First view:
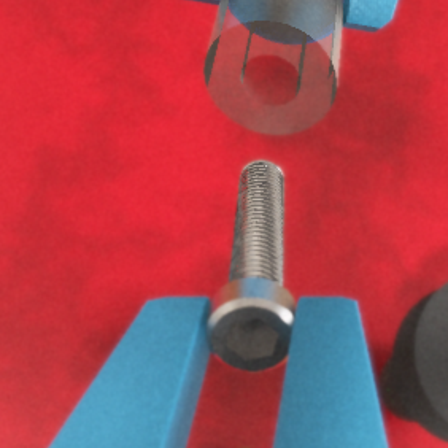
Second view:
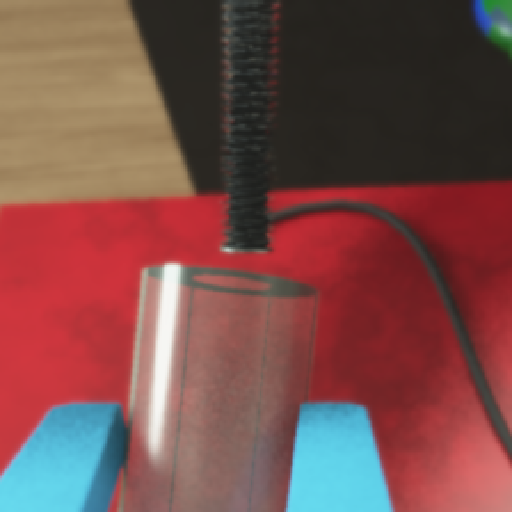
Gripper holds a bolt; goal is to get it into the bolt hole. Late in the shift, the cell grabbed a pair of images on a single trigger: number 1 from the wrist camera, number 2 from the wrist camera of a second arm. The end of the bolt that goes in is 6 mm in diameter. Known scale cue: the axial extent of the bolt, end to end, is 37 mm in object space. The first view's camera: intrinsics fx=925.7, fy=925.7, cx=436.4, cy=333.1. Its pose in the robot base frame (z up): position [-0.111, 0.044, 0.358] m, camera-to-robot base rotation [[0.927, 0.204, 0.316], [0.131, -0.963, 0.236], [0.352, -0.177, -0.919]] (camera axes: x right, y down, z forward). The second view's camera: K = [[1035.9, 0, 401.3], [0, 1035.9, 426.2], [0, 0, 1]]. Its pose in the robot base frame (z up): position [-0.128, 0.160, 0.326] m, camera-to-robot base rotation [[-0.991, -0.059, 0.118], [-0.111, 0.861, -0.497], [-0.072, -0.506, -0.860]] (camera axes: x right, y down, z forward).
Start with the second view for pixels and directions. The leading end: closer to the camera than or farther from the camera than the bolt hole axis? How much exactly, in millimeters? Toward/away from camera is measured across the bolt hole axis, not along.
farther, 11.9 mm

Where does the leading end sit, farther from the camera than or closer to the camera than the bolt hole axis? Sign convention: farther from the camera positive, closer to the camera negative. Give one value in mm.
11.9
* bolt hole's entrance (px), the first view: (270, 80)
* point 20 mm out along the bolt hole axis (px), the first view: (253, 182)
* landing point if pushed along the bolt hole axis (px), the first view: (265, 155)
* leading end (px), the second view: (247, 252)
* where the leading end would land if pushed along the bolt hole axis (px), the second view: (242, 299)
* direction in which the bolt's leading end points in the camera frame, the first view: [-0.13, -0.57, 0.81]
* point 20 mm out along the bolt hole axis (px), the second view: (253, 76)
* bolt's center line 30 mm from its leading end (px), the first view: (254, 302)
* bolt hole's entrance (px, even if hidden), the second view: (232, 282)

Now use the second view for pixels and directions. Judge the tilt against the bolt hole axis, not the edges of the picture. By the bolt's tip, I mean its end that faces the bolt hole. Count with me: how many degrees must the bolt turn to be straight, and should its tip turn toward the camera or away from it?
14 degrees, toward the camera.
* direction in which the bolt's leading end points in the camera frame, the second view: [-0.05, 0.97, 0.23]

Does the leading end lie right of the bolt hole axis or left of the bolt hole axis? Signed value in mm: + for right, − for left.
1.1

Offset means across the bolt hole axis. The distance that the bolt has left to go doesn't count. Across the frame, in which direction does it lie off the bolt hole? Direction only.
right
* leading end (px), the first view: (262, 179)
